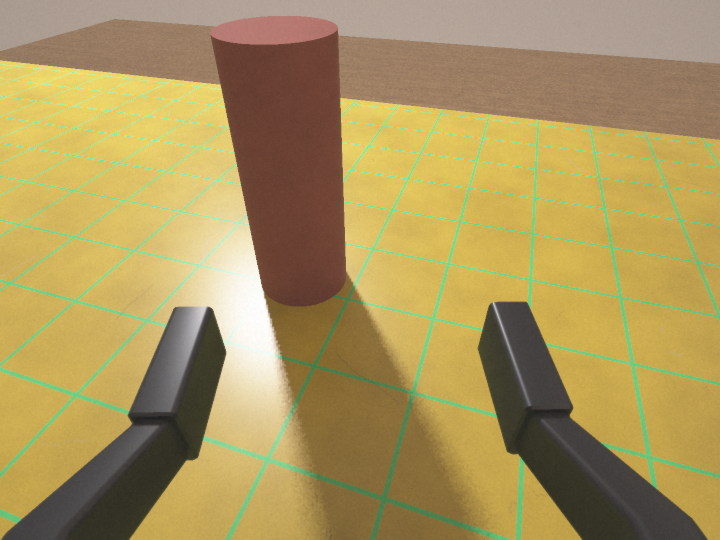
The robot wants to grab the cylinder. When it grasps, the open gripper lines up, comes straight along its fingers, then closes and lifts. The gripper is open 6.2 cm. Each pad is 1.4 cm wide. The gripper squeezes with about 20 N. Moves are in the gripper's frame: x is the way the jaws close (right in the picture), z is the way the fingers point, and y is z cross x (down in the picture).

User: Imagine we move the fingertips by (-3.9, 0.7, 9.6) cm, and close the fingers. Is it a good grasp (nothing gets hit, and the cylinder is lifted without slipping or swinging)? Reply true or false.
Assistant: false
